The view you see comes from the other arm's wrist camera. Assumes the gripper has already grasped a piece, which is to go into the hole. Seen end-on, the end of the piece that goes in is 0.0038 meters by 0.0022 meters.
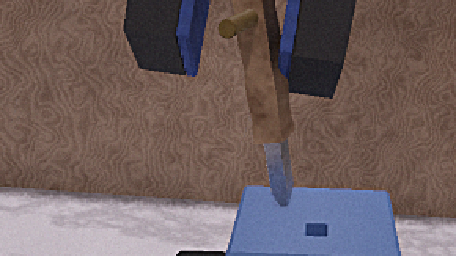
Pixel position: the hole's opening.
(316, 229)
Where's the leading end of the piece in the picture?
(285, 204)
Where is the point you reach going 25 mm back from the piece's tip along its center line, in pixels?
(255, 11)
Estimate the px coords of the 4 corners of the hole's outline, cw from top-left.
(306, 222), (327, 223), (327, 236), (305, 235)
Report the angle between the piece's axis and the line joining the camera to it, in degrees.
73°
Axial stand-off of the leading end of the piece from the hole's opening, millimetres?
0.8 mm
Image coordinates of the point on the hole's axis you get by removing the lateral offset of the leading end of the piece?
(316, 223)
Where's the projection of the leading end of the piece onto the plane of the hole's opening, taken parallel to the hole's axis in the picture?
(285, 210)
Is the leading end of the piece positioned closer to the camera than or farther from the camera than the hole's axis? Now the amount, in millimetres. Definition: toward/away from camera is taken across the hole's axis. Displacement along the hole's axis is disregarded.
farther, 6.6 mm
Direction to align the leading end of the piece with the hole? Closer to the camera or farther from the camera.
closer
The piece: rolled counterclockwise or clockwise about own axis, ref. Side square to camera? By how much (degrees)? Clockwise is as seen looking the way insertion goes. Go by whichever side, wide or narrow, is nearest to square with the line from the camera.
clockwise, 16°
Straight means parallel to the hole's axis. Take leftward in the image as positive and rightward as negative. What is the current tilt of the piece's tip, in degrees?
-10°
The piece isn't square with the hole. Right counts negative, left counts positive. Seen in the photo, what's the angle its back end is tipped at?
10°
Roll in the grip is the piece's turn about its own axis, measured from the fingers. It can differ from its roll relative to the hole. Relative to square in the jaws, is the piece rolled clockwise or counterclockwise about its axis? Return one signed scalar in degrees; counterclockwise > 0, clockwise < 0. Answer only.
-12
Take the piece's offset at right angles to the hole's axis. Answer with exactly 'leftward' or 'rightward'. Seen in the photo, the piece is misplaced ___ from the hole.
leftward
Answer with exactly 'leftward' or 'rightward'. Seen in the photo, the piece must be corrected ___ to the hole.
rightward
